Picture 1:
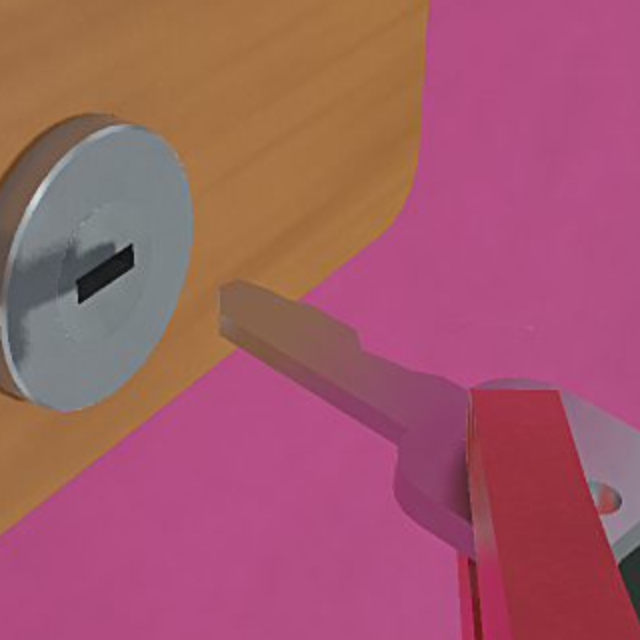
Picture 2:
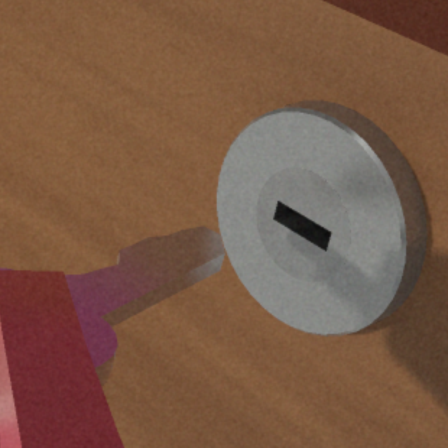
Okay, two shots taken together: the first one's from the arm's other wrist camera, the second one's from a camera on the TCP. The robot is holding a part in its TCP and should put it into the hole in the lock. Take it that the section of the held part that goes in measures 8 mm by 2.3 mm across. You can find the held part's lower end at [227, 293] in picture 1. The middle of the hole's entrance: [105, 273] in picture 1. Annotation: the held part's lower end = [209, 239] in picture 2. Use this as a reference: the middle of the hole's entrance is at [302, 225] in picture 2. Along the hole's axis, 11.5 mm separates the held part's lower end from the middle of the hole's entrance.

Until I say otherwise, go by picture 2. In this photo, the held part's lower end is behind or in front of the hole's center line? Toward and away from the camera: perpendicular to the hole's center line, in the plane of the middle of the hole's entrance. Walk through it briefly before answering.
Picture 2: tip at [209, 239], hole at [302, 225]
Picture 1: tip at [227, 293], hole at [105, 273]
Let g be the gap along the axis, d the offset away from picture 2's camera, and s the offset downward in picture 2
s ≈ -2.5 mm
In picture 2 it looks 9.9 mm out along the axis: 0.7 g + 0.71 d + 0.01 s = 9.9
In picture 1 it looks -2.3 mm across the axis (down is positive): -0.99 d - 0.11 s = -2.3
Solving: g = 11.5 mm, d = 2.6 mm
Final answer: behind

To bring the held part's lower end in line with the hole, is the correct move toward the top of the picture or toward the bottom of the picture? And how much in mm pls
2.5 mm down

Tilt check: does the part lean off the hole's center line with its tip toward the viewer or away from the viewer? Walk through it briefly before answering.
Tip at [209, 239]
20 mm back along its center line: [98, 293]
If it were straight, that would be at [76, 290]
The difference has a component of 17.3 px toward the viewer
At about 5.53 px/mm, that's 17.3 / 5.53 = 3.1 mm
Its rear end leans asin(3.1 / 20) = 9° that way, so its tip points away from the viewer
Final answer: away

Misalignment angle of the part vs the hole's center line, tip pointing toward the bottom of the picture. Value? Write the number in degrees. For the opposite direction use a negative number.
-3
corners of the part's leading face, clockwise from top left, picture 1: [218, 287], [236, 278], [235, 299], [217, 309]
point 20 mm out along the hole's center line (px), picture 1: [281, 341]
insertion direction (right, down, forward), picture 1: [-0.83, -0.37, 0.42]
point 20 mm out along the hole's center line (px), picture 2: [176, 275]
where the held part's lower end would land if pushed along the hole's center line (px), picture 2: [279, 211]
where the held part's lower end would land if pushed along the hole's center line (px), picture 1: [129, 256]

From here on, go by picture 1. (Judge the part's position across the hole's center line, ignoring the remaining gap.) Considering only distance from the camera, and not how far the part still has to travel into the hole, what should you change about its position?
Move it closer to the camera

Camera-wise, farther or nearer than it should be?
Farther
